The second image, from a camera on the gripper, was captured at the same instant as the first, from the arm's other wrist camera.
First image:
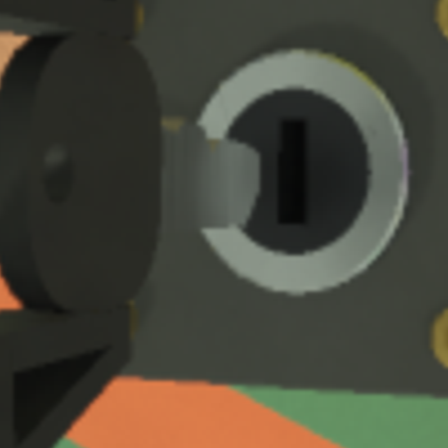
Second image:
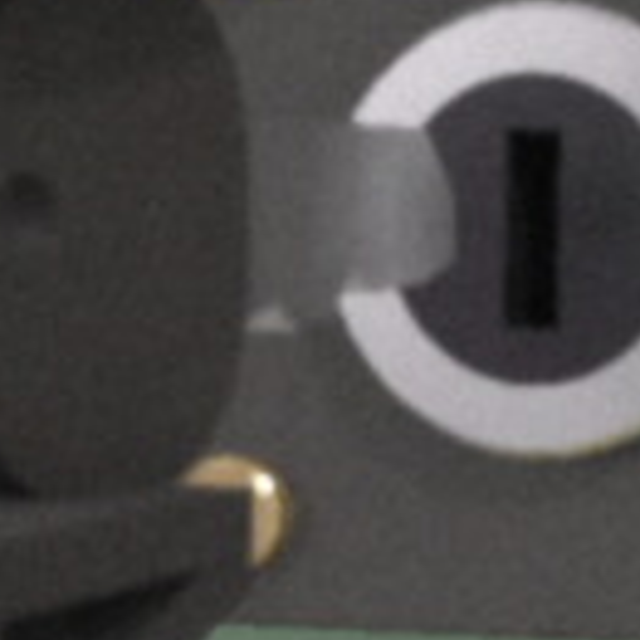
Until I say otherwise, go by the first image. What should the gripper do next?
It's lined up and straight, so guide it straight in.
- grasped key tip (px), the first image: (249, 171)
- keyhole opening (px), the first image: (292, 171)
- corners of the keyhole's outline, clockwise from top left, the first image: (279, 117), (308, 117), (306, 225), (278, 224)
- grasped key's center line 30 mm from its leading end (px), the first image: (67, 173)
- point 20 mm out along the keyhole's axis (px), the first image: (192, 171)
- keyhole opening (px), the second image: (532, 229)
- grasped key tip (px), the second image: (431, 229)
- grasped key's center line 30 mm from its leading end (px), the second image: (47, 230)
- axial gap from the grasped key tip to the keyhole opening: 0.0100 m
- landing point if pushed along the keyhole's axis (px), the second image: (526, 228)
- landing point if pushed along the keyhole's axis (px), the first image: (295, 171)
